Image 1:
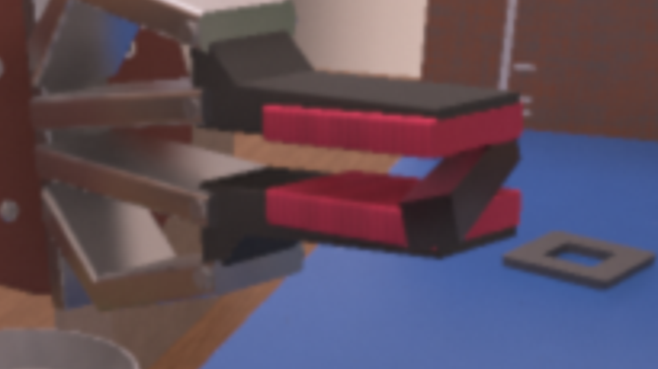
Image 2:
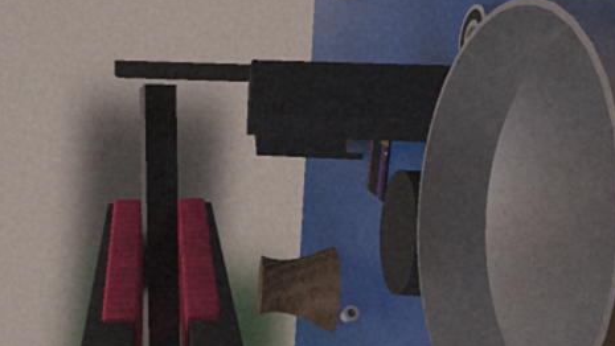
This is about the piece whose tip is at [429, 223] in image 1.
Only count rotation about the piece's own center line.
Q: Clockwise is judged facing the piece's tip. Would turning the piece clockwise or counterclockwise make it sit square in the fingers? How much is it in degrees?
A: 11° clockwise
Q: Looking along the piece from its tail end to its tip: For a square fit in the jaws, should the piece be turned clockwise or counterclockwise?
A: Counterclockwise
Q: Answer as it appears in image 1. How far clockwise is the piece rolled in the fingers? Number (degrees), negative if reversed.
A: -11
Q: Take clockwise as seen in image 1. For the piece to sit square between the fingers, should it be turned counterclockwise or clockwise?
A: Clockwise
